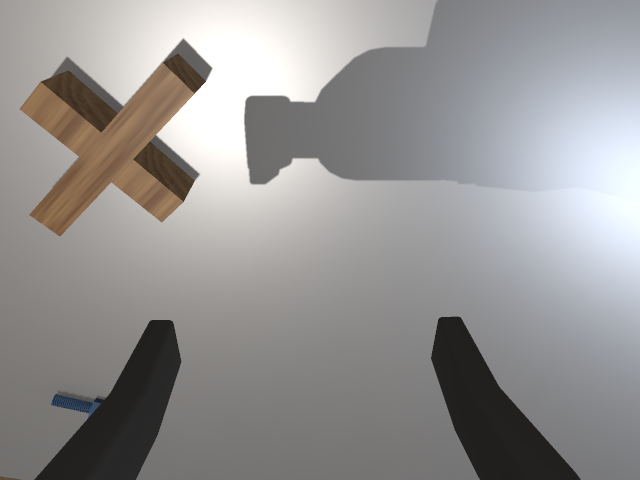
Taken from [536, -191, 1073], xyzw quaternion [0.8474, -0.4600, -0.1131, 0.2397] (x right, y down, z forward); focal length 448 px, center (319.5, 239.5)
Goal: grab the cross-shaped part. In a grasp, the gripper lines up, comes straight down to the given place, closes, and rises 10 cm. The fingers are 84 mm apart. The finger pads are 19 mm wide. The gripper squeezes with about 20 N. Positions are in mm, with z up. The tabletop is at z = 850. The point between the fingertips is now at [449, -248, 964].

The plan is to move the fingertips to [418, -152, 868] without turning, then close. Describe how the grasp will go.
It's held firmly, and lifts cleanly.
